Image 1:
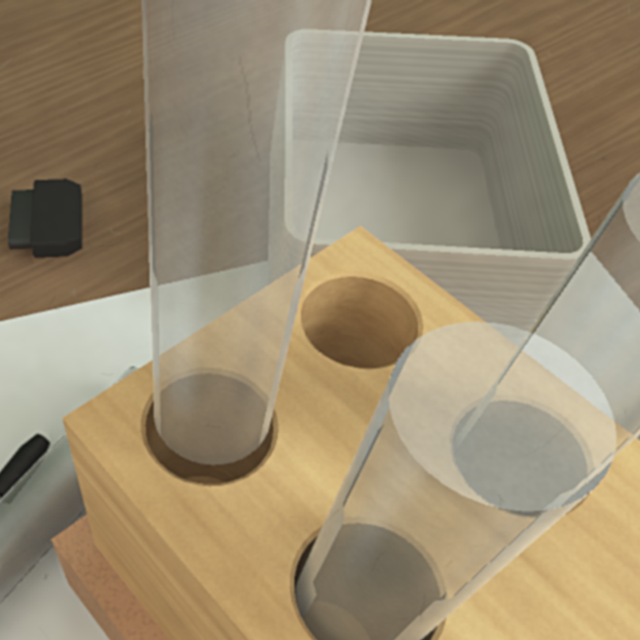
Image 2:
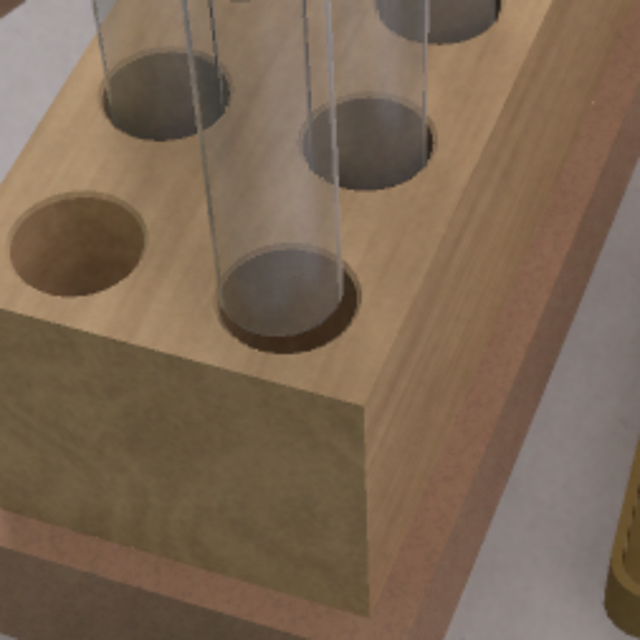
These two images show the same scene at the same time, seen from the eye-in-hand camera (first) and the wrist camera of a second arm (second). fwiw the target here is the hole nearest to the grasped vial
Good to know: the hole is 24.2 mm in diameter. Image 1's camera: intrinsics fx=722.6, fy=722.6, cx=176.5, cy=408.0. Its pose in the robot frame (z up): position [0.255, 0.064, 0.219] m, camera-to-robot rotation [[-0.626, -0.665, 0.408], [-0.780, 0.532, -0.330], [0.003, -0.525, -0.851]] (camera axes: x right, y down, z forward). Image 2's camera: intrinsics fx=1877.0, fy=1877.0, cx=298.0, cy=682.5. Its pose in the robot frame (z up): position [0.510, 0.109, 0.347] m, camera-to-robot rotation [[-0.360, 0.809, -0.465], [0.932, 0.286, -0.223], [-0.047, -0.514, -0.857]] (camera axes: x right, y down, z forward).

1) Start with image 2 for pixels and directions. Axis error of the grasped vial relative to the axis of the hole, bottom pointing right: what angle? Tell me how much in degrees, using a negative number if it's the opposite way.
0
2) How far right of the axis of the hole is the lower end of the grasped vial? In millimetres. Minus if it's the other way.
-1.1
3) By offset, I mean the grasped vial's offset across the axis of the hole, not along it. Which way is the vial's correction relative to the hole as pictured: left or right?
Right
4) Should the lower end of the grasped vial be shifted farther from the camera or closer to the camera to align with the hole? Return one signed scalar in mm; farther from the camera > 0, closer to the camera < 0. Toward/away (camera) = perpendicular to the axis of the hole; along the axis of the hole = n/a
0.1
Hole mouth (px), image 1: (209, 424)
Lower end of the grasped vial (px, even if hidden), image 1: (211, 415)
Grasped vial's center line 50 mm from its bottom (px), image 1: (232, 213)
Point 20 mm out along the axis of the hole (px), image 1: (214, 362)
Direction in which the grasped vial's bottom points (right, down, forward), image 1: [-0.01, 0.52, 0.85]
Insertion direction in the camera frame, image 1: [0.00, 0.52, 0.85]
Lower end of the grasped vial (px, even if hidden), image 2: (280, 292)
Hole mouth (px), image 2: (287, 297)
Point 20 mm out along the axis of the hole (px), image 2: (281, 213)
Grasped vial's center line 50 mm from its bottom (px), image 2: (261, 60)
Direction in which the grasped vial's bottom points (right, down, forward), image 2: [0.05, 0.52, 0.85]
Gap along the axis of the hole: 1.4 mm
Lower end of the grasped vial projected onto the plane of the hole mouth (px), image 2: (281, 298)
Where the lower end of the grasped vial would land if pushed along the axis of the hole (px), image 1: (211, 419)
